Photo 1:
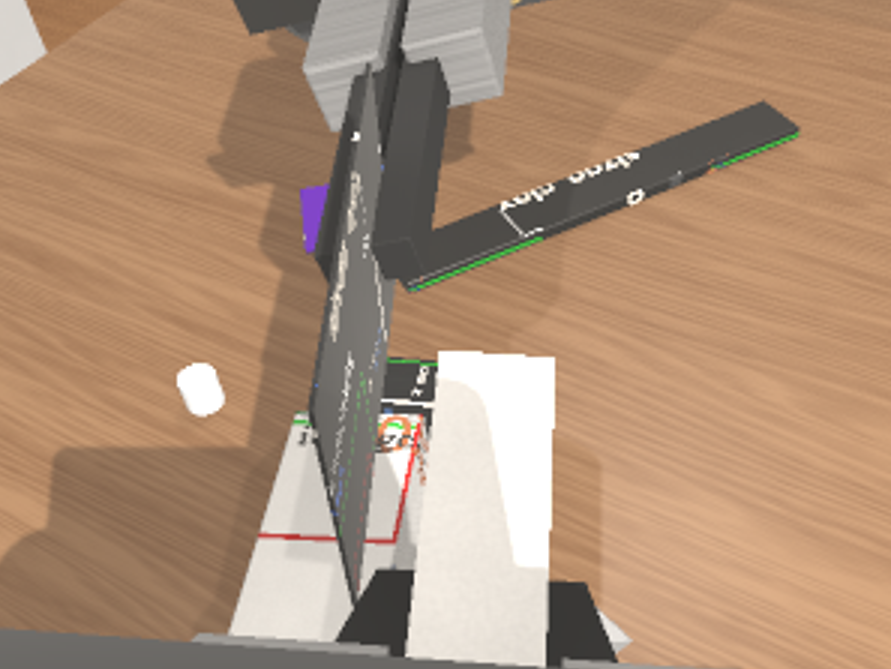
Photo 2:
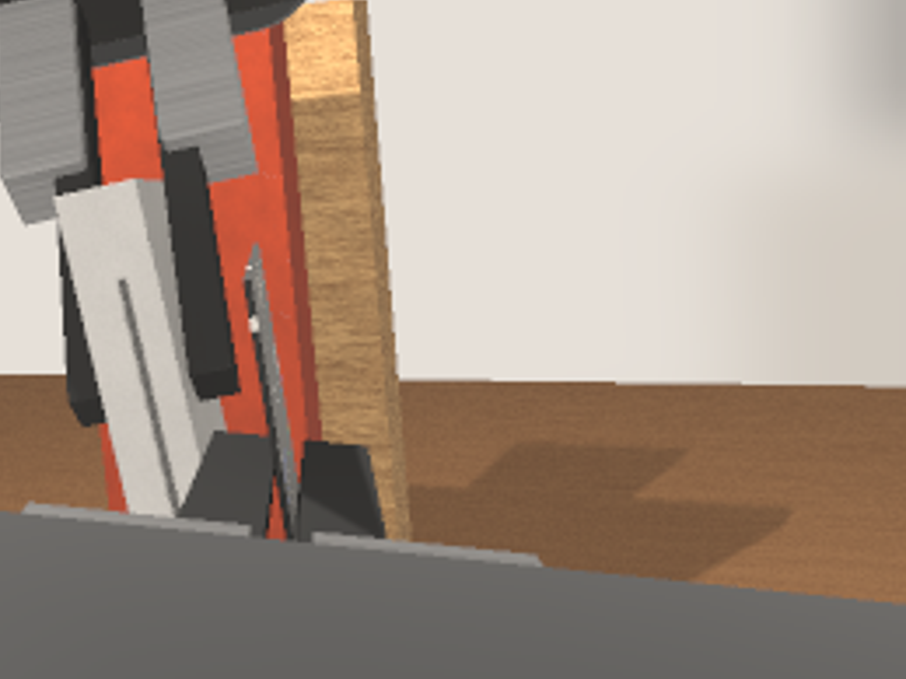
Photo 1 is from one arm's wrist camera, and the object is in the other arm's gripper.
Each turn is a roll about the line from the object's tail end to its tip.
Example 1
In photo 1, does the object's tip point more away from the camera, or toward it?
Toward
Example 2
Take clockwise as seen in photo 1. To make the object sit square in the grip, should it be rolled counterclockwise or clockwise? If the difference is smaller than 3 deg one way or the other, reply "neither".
Counterclockwise
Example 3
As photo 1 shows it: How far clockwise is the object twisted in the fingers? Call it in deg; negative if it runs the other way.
15
